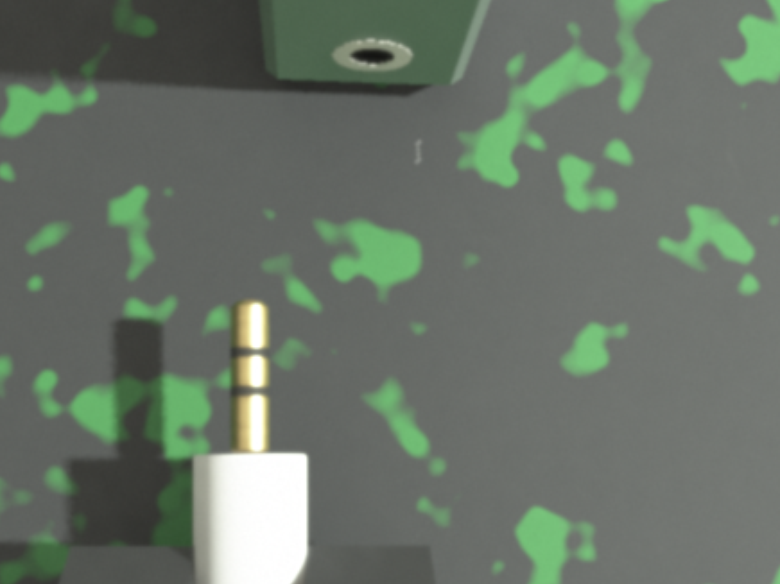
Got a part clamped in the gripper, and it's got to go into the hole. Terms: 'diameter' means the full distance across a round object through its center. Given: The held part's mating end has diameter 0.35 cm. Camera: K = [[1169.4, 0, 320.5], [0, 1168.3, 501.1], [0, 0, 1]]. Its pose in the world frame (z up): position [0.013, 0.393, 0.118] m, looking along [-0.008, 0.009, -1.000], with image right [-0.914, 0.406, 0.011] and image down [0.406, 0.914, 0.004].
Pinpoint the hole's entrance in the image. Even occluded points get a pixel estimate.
(372, 56)
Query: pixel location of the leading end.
(249, 302)
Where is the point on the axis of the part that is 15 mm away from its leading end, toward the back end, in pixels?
(249, 466)
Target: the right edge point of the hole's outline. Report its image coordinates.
(394, 57)
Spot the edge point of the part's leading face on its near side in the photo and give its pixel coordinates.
(248, 300)
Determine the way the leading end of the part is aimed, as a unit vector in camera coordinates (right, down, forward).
[0.00, -1.00, -0.02]
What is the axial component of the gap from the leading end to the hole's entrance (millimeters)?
23
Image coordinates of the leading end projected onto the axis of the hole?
(363, 307)
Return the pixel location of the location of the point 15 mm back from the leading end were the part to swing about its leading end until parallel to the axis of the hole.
(243, 466)
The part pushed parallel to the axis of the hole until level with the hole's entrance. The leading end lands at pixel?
(257, 47)
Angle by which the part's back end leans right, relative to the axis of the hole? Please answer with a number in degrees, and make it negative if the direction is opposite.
2
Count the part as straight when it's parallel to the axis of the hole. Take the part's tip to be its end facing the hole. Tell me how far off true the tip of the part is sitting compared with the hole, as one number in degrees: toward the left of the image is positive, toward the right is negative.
2°
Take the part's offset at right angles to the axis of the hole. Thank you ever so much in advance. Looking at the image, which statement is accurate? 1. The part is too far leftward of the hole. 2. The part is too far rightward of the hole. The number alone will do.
1
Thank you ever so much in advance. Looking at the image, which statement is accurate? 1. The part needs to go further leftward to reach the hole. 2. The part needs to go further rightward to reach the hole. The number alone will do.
2
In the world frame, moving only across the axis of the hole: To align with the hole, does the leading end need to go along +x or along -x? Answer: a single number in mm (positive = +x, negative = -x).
-9
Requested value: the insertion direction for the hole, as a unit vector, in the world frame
[-0.44, -0.90, 0.00]
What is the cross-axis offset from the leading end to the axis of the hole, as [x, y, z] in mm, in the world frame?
[-9.4, 4.6, -0.9]
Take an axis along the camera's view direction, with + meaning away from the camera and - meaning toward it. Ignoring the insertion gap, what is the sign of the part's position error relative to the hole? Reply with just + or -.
-
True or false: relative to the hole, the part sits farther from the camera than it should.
False
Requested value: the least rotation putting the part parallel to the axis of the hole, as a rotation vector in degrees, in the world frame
[1, 0, -2]
